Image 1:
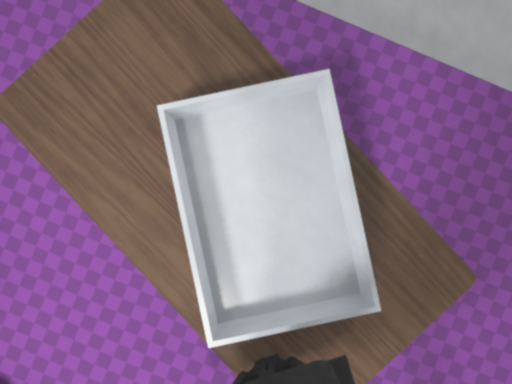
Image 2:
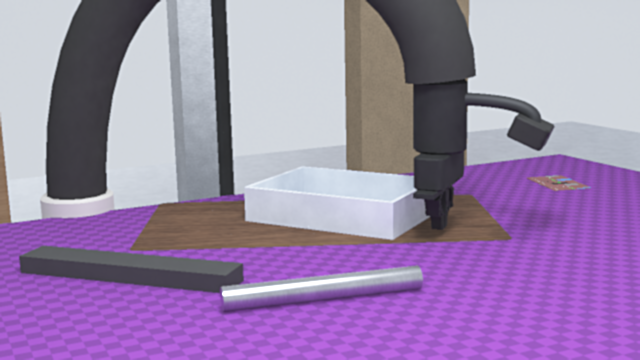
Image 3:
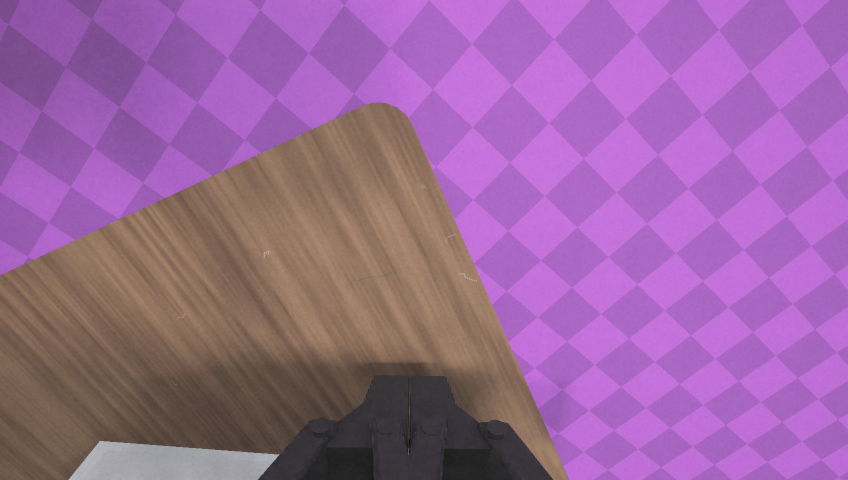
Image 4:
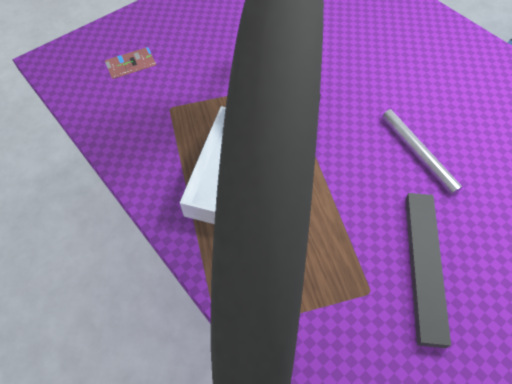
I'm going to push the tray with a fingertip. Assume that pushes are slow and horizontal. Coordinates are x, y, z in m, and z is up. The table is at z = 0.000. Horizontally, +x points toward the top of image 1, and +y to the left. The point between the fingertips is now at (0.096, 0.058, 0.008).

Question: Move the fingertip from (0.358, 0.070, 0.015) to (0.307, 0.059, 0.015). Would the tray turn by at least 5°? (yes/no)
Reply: no
